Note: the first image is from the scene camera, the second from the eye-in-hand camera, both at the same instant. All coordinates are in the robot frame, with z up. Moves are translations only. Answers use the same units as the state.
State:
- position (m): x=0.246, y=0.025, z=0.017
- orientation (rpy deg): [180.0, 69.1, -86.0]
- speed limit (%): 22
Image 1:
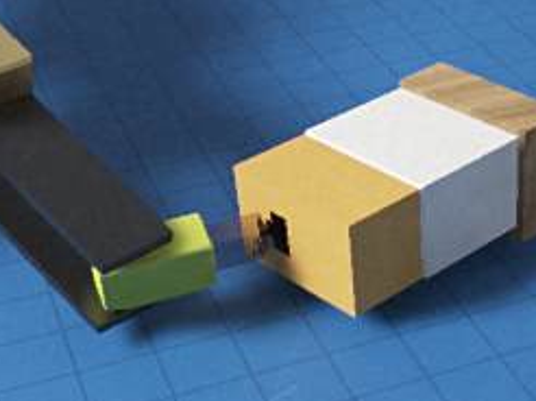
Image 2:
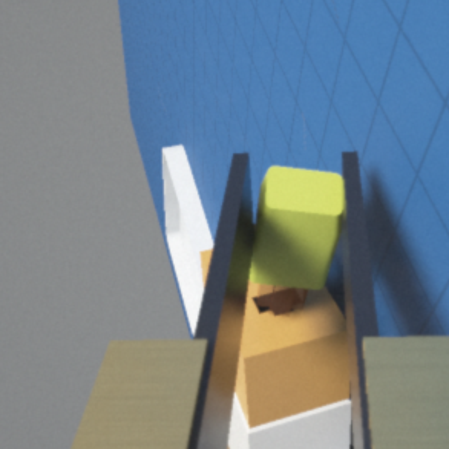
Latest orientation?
[180.0, 69.1, -86.0]
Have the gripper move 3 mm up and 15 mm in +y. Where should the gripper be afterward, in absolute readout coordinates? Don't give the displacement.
x=0.246, y=0.040, z=0.020
